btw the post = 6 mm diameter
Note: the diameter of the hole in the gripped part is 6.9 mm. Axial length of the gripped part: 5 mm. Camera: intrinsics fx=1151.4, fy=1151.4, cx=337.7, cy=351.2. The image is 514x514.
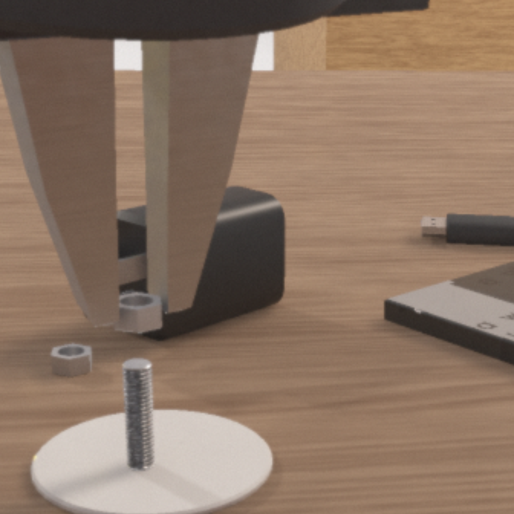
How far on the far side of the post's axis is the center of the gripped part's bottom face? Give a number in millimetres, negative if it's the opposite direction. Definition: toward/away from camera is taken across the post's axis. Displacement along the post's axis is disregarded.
4
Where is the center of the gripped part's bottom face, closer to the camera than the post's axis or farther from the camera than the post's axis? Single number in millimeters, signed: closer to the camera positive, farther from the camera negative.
-4
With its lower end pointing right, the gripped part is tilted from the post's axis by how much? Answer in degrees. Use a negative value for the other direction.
0
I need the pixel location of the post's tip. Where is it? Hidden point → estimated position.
x=137, y=363
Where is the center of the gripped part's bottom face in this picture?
x=137, y=324
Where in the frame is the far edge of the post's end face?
x=136, y=358
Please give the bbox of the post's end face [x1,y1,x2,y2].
[122, 358, 151, 368]
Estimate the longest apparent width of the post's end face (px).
29 px
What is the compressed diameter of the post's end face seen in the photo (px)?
10 px
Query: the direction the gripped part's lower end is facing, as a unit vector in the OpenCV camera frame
[-0.03, 0.93, 0.36]
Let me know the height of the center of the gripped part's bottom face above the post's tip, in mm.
7 mm
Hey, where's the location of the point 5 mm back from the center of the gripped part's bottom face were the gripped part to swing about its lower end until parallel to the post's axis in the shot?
x=136, y=301
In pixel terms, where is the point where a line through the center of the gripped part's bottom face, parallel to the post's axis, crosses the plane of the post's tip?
x=138, y=355
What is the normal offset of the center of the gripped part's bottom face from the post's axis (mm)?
4 mm
